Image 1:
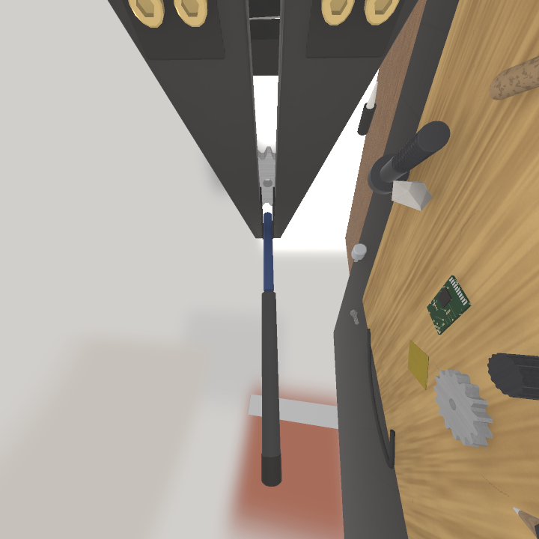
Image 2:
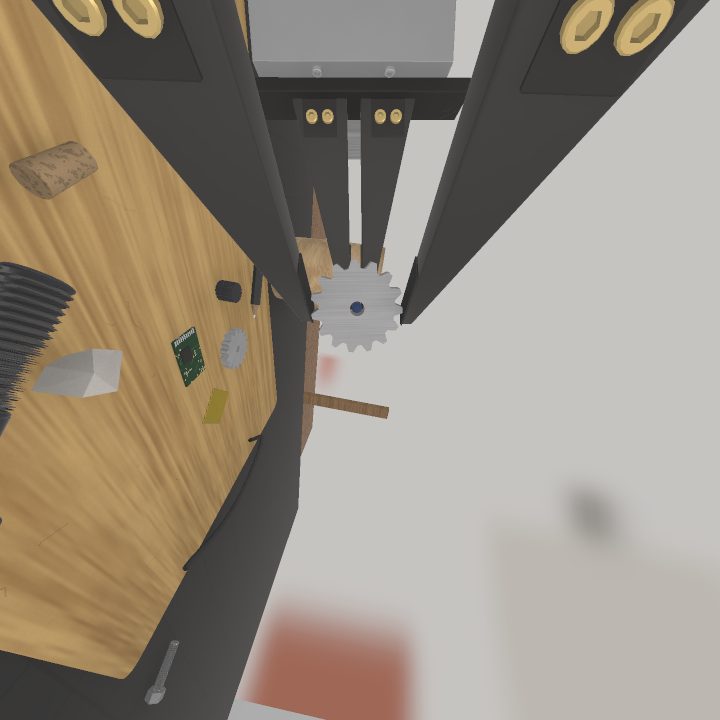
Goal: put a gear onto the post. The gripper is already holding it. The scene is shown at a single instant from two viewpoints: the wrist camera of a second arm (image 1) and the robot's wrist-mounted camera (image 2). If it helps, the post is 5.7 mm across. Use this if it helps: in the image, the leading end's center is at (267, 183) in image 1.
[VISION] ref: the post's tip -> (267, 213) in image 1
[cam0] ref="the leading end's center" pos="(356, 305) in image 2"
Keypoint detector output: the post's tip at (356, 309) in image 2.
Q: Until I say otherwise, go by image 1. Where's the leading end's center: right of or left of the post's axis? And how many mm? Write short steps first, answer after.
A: Leading end at (267, 183), post at (267, 213)
Gap along the axis ≈ 22.7 mm
Pushed straight on, it lands at (268, 209)
Its miss has a component of 0.6 px right
Scale that way ≈ 1.55 px/mm
Offset = 0.6 / 1.55 = 0.4 mm
Final answer: 0.4 mm right
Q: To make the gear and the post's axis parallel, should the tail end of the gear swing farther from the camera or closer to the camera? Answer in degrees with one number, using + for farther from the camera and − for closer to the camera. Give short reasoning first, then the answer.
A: Leading end at (267, 183)
10 mm back along its center line: (267, 173)
If it were straight, that would be at (267, 172)
The difference has a component of 0.9 px farther from the camera
At about 1.2 px/mm, that's 0.9 / 1.2 = 0.8 mm
Its tail end leans asin(0.8 / 10) = 5° that way, so its leading end points closer to the camera
Final answer: -5
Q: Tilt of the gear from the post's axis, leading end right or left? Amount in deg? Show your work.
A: Leading end at (267, 183)
10 mm back along its center line: (267, 173)
If it were straight, that would be at (267, 172)
The difference has a component of 0.4 px left
At about 1.42 px/mm, that's 0.4 / 1.42 = 0.3 mm
Its tail end leans asin(0.3 / 10) = 2° that way, so its leading end points right
Final answer: 2° right
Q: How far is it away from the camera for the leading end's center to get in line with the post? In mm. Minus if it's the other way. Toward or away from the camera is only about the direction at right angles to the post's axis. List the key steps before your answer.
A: Leading end at (267, 183), post at (267, 213)
Gap along the axis ≈ 22.7 mm
Pushed straight on, it lands at (268, 209)
Its miss has a component of 4.2 px closer to the camera
Scale that way ≈ 1.05 px/mm
Offset = 4.2 / 1.05 = 4.0 mm
Final answer: 4.0
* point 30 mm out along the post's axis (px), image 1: (267, 180)
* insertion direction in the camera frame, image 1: [0.01, 0.91, -0.41]
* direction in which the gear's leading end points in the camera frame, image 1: [0.04, 0.88, -0.48]
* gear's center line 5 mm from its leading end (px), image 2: (357, 307)
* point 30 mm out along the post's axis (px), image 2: (357, 316)
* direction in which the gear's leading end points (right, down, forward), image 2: [-0.05, -0.37, 0.93]
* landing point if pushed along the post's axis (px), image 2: (356, 301)
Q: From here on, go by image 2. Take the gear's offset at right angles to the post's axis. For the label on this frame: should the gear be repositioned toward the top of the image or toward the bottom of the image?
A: Bottom
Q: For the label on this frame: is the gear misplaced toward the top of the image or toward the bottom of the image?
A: Top
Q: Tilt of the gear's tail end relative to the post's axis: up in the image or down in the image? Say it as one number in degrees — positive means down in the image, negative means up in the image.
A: 4
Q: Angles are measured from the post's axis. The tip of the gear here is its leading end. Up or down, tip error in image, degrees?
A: Up 4°
